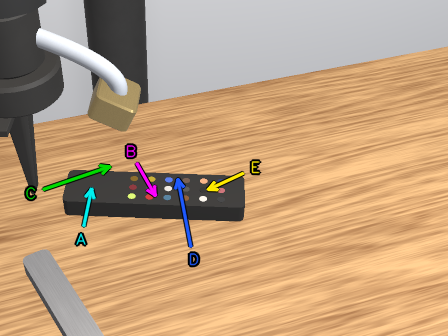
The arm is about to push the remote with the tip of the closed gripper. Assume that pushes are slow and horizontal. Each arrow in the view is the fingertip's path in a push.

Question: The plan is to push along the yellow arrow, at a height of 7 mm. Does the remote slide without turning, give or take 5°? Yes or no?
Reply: No
